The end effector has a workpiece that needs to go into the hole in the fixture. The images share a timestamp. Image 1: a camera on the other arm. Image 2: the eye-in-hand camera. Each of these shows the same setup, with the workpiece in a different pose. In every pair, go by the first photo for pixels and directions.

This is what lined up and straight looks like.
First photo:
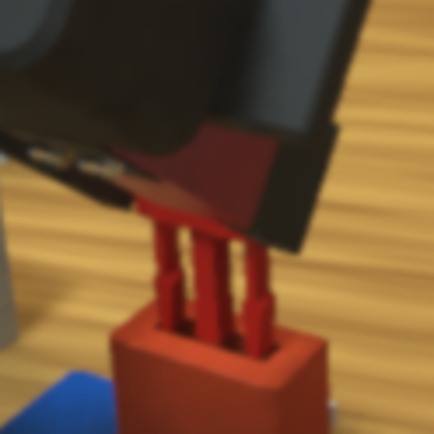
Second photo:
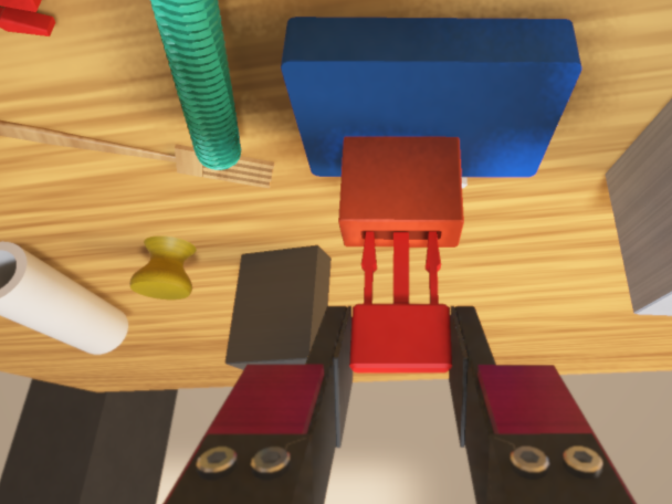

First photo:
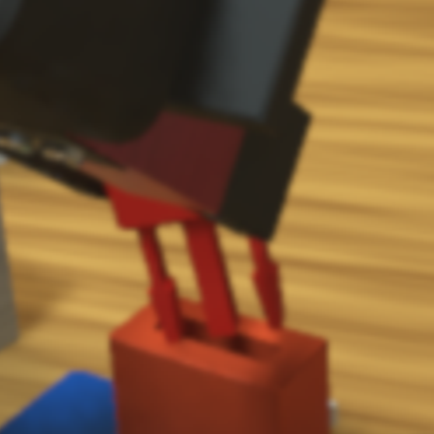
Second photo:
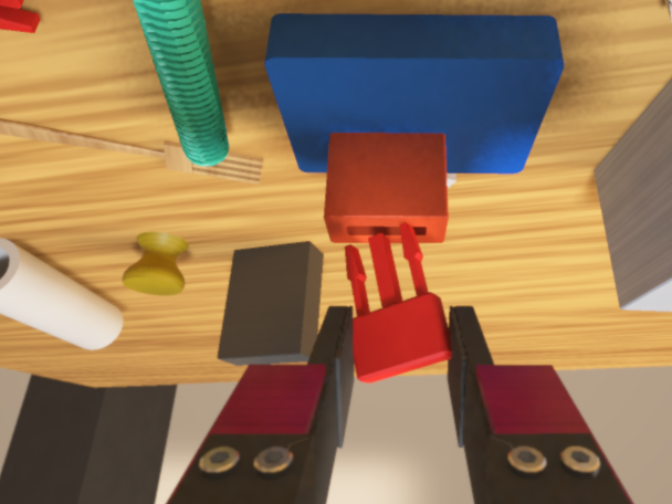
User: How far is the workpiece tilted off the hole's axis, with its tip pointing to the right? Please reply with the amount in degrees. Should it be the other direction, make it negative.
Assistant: 10
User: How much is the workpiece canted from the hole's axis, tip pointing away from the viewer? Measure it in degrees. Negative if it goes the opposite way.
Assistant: -7
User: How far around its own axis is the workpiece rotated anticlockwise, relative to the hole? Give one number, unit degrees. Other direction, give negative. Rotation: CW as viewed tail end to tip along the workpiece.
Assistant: 24
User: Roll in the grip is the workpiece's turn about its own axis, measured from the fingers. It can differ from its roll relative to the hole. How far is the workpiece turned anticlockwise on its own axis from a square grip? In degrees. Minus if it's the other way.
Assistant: 24
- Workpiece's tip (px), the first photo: (226, 330)
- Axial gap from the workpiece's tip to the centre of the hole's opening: 2.5 mm

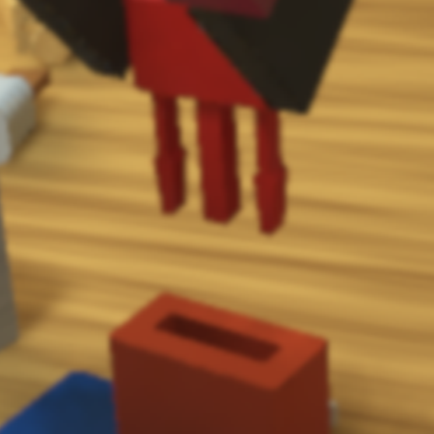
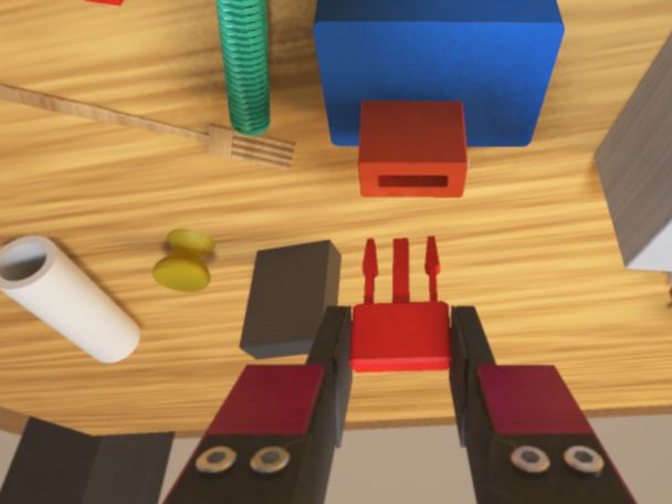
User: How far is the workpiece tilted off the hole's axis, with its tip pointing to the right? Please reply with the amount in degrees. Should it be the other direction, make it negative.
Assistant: 1
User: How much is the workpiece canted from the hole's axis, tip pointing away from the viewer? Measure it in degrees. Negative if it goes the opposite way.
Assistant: 1
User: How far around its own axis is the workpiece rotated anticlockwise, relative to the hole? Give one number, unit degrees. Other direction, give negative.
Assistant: 5
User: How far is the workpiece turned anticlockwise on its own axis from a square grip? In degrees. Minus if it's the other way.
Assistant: 5
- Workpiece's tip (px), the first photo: (222, 217)
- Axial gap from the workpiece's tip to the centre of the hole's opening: 26.9 mm
